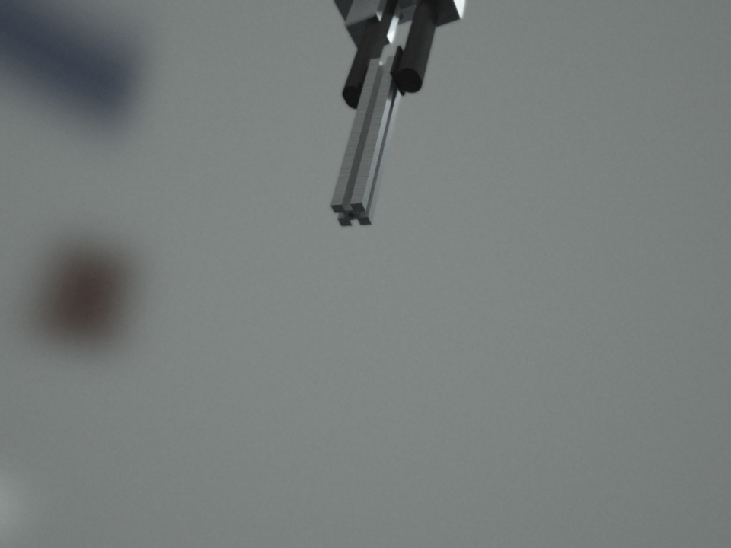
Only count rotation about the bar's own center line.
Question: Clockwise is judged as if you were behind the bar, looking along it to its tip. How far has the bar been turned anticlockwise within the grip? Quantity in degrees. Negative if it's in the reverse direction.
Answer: 10.1

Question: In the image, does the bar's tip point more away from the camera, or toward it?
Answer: Toward
